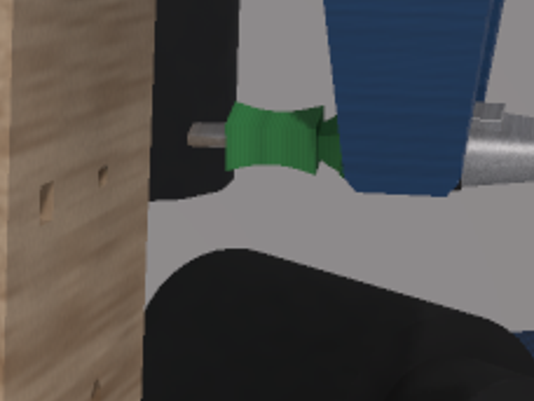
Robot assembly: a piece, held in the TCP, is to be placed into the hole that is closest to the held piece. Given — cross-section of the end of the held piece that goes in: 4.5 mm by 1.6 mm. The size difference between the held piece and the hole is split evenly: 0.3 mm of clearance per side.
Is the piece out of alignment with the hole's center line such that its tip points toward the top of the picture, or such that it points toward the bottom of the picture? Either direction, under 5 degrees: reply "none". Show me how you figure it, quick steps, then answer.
Tip at (190, 134)
30 mm back along its center line: (448, 145)
If it were straight, that would be at (448, 145)
The difference has a component of 0.0 px toward the bottom of the picture
At about 8.82 px/mm, that's 0.0 / 8.82 = 0.0 mm
Its back end leans asin(0.0 / 30) = 0° that way
So: none
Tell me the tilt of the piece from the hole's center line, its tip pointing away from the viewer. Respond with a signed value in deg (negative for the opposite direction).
0
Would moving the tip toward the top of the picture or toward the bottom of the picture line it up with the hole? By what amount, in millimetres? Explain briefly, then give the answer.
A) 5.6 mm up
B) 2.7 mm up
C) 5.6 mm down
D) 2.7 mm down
Tip at (190, 134), hole at (103, 177)
Gap along the axis ≈ 11.1 mm
Pushed straight in, it lands at (98, 129)
Its miss has a component of 47.0 px toward the top of the picture
Scale that way ≈ 8.41 px/mm
Offset = 47.0 / 8.41 = 5.6 mm
So: C
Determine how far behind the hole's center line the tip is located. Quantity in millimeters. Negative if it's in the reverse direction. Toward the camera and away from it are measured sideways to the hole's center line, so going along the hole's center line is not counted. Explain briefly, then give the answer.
Tip at (190, 134), hole at (103, 177)
Gap along the axis ≈ 11.1 mm
Pushed straight in, it lands at (98, 129)
Its miss has a component of 6.8 px toward the viewer
Scale that way ≈ 1.83 px/mm
Offset = 6.8 / 1.83 = 3.7 mm
So: -3.7
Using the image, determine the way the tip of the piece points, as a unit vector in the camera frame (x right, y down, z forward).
[-0.96, -0.08, 0.28]
